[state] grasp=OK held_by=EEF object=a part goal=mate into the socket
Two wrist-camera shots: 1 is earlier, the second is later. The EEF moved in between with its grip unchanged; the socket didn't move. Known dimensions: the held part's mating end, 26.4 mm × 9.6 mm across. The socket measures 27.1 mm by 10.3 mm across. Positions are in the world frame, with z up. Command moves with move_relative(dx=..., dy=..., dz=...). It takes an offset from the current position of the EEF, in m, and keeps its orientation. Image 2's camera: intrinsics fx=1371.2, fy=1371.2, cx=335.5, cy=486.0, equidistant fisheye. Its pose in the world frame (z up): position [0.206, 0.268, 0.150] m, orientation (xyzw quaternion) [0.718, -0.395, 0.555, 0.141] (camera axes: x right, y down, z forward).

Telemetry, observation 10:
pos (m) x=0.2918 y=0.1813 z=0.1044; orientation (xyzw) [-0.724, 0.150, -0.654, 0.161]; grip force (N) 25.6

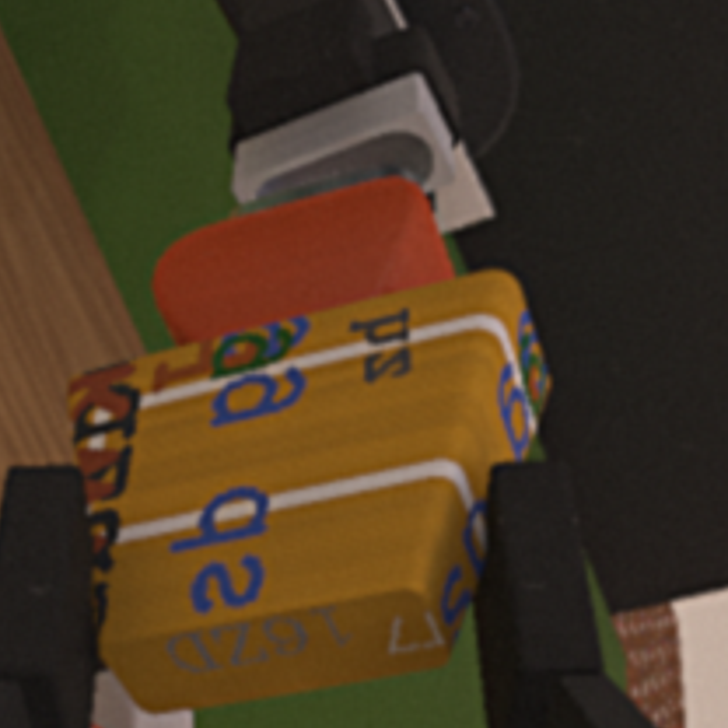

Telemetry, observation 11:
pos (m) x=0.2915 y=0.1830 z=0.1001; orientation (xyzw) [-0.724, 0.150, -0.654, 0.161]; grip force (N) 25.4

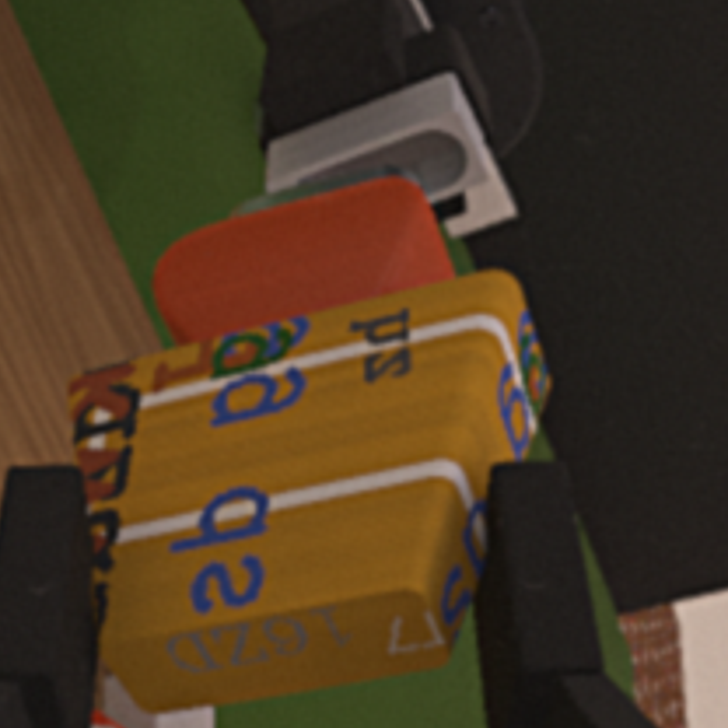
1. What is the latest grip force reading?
25.4 N
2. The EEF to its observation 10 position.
move_relative(dx=0.0003, dy=-0.0017, dz=0.0043)
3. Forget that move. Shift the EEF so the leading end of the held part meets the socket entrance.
move_relative(dx=0.0111, dy=-0.0080, dz=0.0031)
